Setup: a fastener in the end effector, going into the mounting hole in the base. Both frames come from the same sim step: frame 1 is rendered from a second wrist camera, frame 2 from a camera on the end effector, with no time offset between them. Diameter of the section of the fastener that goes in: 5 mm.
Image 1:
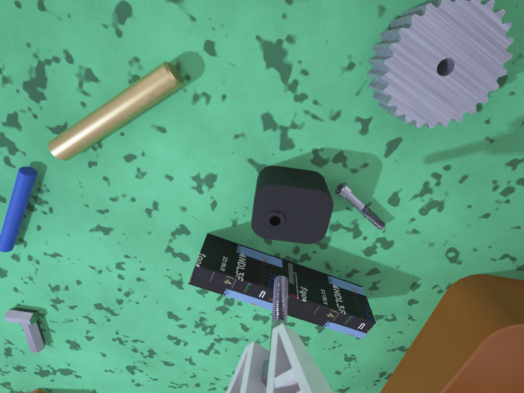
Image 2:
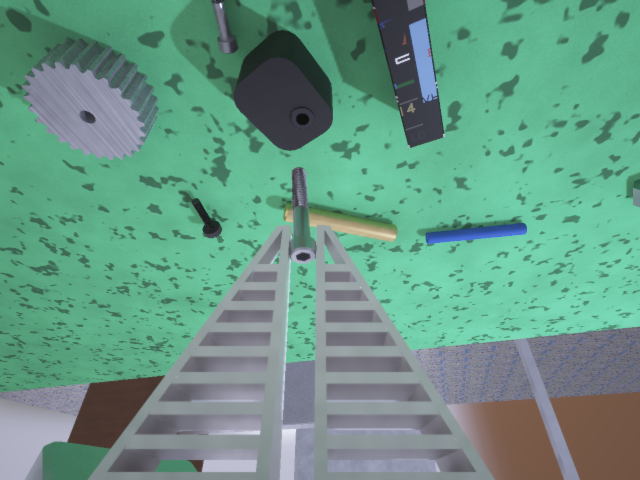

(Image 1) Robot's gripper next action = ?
Swing the fastener's tail end 3° right and 3° closer to the camera, pivoting on its leading end. Shift the fastener 2.5 mm left and 2.5 mm closer to the camera. Then guide it straight in.
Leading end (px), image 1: (281, 280)
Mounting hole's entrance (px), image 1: (274, 221)
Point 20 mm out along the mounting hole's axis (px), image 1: (274, 246)
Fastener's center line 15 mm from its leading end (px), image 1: (279, 315)
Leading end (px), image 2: (298, 172)
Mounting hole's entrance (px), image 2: (302, 119)
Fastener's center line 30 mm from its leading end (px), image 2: (302, 241)
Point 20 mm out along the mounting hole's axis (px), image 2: (300, 149)
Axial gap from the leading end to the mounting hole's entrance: 36.6 mm
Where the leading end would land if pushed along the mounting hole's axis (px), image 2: (302, 111)
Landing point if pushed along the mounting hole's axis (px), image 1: (280, 225)
